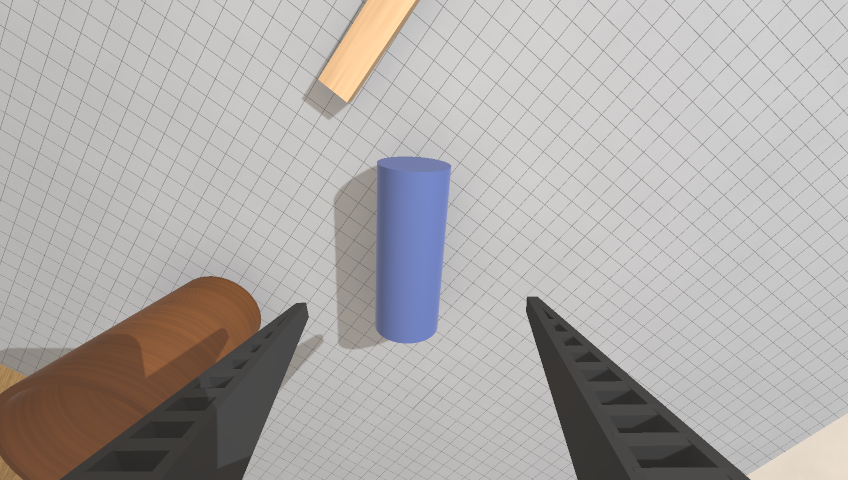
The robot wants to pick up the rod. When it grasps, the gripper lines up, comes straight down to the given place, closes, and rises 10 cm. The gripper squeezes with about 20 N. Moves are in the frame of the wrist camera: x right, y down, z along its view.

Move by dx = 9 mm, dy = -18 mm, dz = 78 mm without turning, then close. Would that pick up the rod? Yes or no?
Yes

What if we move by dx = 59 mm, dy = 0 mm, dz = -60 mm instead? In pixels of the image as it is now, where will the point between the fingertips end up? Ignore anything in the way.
[717, 361]

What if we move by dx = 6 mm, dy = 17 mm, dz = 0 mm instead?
[432, 357]

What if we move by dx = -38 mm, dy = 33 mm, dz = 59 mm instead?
[341, 352]

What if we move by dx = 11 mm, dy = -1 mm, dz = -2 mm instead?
[446, 305]
